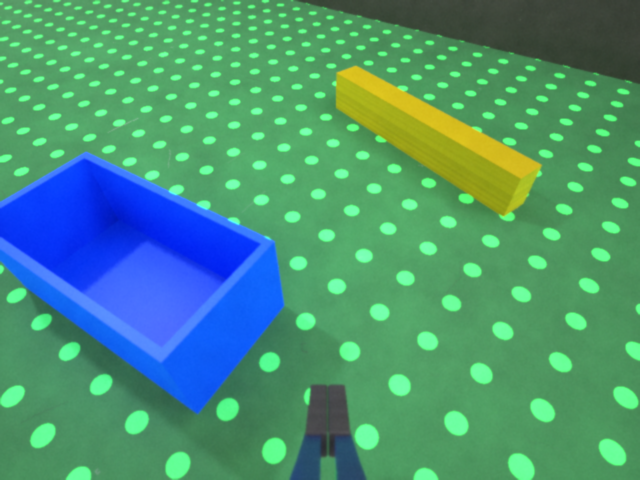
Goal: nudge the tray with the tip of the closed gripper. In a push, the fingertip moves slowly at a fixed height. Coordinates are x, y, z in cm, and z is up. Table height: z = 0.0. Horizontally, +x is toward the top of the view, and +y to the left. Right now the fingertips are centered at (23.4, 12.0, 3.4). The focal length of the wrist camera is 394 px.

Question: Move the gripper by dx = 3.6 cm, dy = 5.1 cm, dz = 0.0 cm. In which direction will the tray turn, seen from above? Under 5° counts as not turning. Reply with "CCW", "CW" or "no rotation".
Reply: no rotation

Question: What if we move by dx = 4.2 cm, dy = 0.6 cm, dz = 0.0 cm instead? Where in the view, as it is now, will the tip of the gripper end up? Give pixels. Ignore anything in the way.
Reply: (312, 294)

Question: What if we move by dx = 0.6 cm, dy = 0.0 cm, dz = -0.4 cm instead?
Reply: (327, 384)
